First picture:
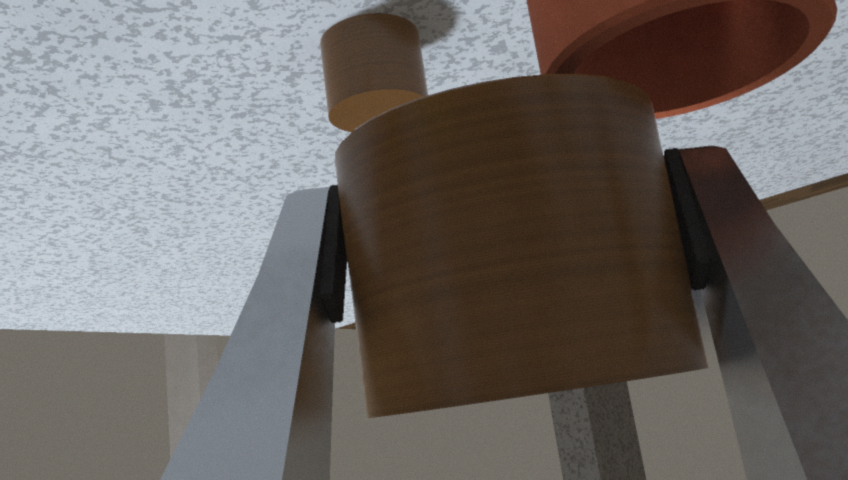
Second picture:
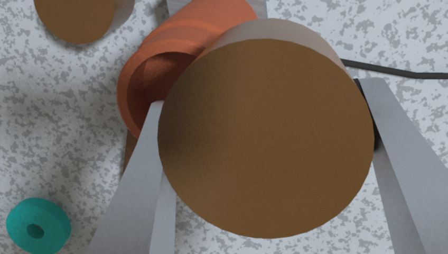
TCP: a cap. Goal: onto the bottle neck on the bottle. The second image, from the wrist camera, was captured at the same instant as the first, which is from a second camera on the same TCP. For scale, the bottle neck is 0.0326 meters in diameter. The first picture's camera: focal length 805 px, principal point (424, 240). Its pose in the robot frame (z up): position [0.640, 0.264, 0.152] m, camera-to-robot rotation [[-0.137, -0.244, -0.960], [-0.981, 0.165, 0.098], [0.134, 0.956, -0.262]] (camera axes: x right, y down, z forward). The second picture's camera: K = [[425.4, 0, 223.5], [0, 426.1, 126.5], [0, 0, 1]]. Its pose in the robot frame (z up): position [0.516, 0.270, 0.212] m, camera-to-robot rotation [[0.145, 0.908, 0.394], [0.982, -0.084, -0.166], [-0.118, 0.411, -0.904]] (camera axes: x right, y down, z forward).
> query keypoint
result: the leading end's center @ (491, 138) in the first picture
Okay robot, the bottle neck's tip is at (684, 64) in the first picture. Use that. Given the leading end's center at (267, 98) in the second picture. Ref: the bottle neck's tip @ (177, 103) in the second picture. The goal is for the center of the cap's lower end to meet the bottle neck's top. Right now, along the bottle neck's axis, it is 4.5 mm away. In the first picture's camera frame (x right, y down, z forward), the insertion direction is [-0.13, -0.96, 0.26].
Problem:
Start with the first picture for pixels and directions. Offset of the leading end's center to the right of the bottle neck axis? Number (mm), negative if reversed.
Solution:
-23.1
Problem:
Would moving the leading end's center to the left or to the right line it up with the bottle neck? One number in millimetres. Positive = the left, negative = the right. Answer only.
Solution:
-23.1
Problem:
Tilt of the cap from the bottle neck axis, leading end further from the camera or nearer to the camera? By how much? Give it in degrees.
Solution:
4° nearer
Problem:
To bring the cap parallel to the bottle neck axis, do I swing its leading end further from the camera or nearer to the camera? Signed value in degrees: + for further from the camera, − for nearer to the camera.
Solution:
4
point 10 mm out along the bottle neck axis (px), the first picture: (704, 145)
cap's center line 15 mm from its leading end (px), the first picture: (512, 263)
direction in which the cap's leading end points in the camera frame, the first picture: [-0.14, -0.97, 0.20]
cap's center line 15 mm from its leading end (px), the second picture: (265, 119)
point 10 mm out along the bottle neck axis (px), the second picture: (168, 118)
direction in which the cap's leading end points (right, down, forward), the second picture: [0.13, -0.35, 0.93]
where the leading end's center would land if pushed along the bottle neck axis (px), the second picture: (268, 91)
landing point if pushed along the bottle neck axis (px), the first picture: (485, 103)
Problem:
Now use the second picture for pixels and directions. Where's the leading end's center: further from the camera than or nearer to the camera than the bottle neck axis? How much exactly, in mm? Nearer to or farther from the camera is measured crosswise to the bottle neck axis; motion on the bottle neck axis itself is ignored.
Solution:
11.0 mm nearer
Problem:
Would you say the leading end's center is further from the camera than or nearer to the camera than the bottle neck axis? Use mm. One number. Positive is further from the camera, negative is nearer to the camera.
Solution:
-11.0
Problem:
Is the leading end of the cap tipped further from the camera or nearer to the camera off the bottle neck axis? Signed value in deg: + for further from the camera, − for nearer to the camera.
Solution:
4
